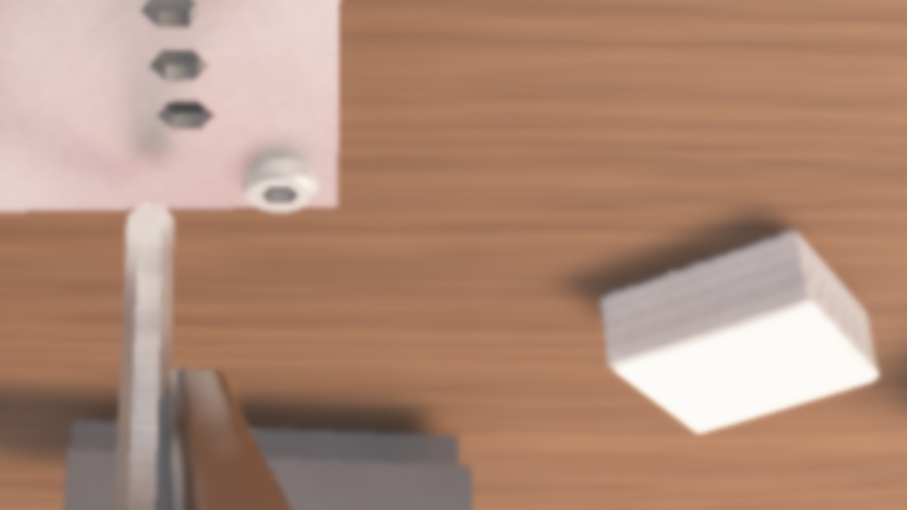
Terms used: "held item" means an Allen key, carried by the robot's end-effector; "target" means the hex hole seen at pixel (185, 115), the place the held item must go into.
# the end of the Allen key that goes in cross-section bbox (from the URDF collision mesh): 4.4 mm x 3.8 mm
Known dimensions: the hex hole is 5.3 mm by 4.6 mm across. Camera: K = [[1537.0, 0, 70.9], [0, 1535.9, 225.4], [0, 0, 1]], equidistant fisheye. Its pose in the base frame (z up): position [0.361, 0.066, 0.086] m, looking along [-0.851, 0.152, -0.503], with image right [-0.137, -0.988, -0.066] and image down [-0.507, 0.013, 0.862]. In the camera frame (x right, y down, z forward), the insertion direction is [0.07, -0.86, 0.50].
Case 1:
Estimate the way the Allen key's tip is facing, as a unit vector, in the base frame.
[-0.20, 0.04, -0.98]

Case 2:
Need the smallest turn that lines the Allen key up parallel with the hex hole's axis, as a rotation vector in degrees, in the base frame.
[-2, -11, 0]

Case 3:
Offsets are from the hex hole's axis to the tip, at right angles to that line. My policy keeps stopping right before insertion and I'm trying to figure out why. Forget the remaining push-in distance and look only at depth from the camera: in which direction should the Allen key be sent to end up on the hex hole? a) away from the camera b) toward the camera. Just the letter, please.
b

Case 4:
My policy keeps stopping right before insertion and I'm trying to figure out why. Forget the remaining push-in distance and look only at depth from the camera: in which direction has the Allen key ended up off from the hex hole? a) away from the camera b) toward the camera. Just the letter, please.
a

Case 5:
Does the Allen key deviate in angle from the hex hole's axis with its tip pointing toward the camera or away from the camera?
away

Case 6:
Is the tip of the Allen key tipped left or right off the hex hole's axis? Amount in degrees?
1° left

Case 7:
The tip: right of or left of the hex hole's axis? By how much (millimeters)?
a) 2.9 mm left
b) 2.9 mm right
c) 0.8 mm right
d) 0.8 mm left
a

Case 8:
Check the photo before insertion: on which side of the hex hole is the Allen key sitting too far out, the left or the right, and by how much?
The left, 2.9 mm

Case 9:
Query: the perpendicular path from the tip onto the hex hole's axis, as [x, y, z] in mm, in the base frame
[11.6, -4.1, 0.0]
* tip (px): (150, 216)
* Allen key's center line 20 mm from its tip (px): (145, 385)
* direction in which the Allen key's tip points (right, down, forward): [0.06, -0.74, 0.67]
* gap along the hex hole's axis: 3.6 mm
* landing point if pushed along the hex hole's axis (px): (152, 184)
